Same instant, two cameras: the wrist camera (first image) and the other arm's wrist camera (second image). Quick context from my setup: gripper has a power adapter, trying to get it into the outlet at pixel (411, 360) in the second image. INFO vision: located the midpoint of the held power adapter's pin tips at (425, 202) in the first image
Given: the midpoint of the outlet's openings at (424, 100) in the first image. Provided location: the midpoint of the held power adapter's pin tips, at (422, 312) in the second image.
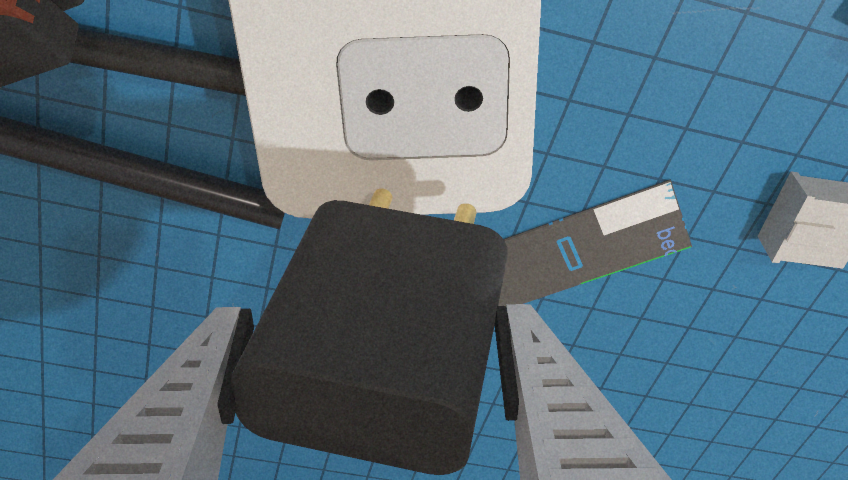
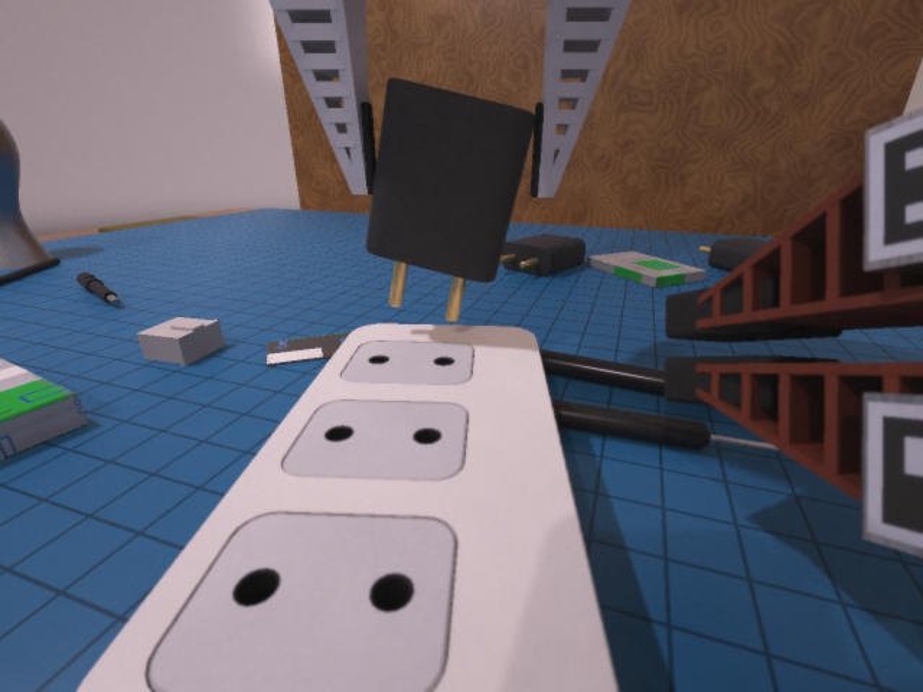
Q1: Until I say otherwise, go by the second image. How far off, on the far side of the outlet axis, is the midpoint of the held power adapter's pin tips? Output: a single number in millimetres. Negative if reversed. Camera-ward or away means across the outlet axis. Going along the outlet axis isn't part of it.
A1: 21
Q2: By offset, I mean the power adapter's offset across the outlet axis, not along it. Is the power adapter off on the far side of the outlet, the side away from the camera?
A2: Yes
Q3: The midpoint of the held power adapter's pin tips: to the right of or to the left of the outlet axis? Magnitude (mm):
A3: 4 mm right
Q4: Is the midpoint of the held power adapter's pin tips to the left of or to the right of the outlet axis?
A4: right
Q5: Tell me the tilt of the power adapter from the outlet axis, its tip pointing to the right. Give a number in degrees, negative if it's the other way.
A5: -12
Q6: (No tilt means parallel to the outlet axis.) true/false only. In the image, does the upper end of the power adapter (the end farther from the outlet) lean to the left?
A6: false
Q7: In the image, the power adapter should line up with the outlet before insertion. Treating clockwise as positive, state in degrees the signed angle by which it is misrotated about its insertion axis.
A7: +6°
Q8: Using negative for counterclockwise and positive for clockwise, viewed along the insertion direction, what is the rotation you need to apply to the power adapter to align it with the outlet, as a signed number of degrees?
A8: -6°
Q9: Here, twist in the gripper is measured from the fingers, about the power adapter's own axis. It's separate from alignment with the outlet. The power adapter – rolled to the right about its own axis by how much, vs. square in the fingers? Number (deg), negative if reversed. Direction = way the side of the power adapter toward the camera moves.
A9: -4
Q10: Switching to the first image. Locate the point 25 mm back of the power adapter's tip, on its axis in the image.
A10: (400, 274)
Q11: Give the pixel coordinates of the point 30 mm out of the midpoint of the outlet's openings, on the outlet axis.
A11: (426, 176)
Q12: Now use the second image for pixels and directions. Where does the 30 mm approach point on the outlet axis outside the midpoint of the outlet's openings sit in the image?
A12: (406, 257)
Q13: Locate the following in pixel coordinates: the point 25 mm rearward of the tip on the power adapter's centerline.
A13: (437, 236)
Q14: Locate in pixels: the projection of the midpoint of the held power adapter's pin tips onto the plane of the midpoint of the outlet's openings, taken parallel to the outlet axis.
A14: (423, 333)
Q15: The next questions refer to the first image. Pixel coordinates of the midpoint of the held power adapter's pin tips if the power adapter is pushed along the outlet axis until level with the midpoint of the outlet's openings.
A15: (424, 184)
